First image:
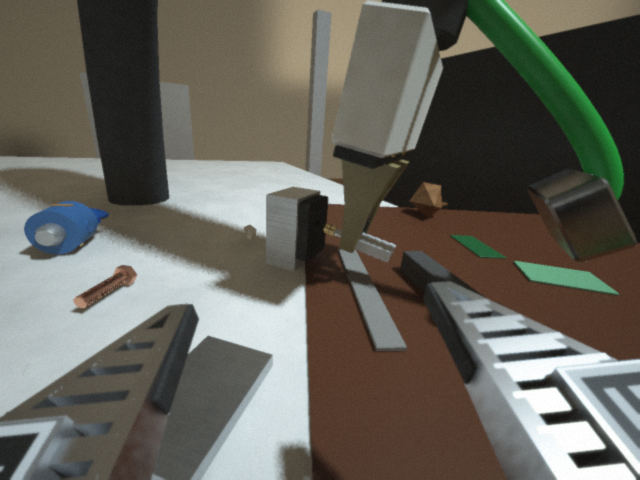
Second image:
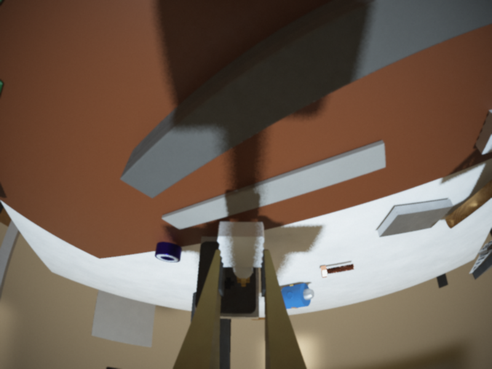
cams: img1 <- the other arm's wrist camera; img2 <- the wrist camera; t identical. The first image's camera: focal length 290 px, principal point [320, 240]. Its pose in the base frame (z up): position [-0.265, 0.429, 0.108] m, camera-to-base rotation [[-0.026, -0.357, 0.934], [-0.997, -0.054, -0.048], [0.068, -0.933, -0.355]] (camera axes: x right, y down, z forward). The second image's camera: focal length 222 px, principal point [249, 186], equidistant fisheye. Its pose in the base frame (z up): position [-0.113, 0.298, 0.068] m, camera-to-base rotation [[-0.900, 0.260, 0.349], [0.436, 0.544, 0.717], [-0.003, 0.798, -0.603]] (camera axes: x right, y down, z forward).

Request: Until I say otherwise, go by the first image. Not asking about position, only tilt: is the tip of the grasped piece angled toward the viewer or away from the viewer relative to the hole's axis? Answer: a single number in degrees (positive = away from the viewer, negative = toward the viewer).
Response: -3
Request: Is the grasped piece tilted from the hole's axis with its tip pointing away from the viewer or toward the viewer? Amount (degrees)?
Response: 3° toward
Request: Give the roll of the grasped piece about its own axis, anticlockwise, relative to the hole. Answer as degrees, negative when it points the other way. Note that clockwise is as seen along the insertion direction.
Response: 0
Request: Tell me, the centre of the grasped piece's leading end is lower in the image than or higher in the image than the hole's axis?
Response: lower
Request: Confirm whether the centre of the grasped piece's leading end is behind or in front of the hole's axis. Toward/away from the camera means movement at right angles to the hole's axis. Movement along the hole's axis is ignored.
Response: in front
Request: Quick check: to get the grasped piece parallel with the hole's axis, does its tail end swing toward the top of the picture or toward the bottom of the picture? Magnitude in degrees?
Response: 9° up
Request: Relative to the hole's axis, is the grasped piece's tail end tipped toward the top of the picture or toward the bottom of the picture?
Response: down
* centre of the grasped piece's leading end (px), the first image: [325, 227]
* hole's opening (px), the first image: [317, 222]
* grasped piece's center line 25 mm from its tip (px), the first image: [355, 239]
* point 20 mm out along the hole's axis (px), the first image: [340, 227]
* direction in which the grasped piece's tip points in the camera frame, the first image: [-0.88, -0.36, 0.30]
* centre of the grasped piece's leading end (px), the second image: [243, 281]
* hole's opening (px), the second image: [228, 283]
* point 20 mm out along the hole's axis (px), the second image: [224, 275]
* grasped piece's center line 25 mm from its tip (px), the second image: [242, 262]
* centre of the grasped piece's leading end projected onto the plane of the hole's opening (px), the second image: [244, 285]
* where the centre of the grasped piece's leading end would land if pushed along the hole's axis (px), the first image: [312, 224]
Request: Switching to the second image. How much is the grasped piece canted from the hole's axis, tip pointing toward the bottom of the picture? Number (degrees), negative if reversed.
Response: 10
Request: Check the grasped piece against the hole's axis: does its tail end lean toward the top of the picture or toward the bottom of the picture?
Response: up
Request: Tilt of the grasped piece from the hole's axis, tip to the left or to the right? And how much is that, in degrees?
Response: 0°
